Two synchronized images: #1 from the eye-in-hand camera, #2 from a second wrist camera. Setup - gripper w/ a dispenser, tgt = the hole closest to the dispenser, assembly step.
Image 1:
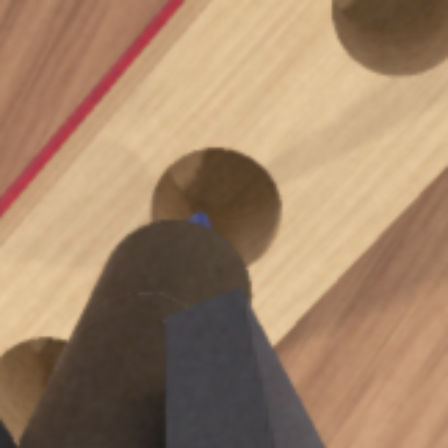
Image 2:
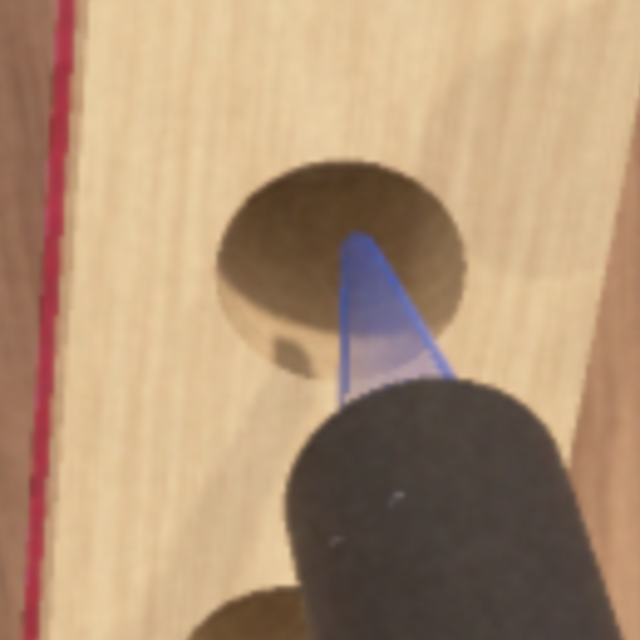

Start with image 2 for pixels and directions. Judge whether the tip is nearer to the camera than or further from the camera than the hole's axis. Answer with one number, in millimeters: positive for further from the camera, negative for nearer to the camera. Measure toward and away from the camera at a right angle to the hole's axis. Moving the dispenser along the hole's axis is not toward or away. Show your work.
Image 2: tip at (358, 247), hole at (341, 273)
Image 1: tip at (199, 220), hole at (216, 212)
Let g be the gap along the axis, d the offset away from image 2's camera, and s the offset to the right in image 2
s ≈ 1.5 mm
In image 2 it looks -1.7 mm out along the axis: 0.5 g + 0.87 d - 0.01 s = -1.7
In image 1 it looks 1.4 mm out along the axis: 0.31 g - 0.89 d - 0.34 s = 1.4
Solving: g = 0.2 mm, d = -2.1 mm
Answer: -2.1
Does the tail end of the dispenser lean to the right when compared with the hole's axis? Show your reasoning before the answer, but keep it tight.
Tip at (358, 247)
30 mm back along its center line: (420, 478)
If it were straight, that would be at (392, 475)
The difference has a component of 27.6 px to the right
At about 15.43 px/mm, that's 27.6 / 15.43 = 1.8 mm
Its tail end leans asin(1.8 / 30) = 3° that way, so its tip points to the left
Answer: Yes
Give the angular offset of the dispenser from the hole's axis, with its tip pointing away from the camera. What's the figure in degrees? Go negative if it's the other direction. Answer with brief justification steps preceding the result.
Tip at (358, 247)
30 mm back along its center line: (420, 478)
If it were straight, that would be at (392, 475)
The difference has a component of 7.2 px further from the camera
At about 12.87 px/mm, that's 7.2 / 12.87 = 0.6 mm
Its tail end leans asin(0.6 / 30) = 1° that way, so its tip points nearer to the camera
Answer: -1
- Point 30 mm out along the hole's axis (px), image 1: (207, 287)
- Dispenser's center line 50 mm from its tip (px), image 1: (159, 343)
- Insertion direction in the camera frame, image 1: [0.06, -0.37, 0.93]
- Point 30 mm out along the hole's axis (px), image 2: (373, 503)
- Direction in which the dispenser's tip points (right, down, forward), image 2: [-0.21, -0.64, 0.74]
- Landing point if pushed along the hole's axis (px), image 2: (357, 245)
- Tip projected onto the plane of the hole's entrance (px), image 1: (200, 220)
